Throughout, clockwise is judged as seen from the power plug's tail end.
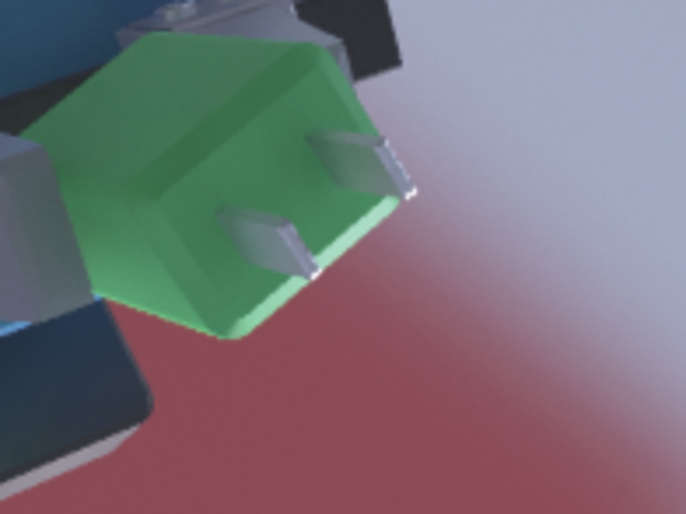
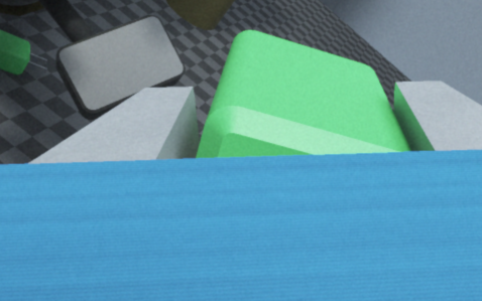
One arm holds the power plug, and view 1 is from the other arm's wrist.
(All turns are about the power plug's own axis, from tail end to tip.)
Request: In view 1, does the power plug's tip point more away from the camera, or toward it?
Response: Toward

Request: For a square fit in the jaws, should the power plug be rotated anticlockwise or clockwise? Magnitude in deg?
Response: Anticlockwise, 18.6°

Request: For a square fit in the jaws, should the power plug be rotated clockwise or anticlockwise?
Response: Anticlockwise
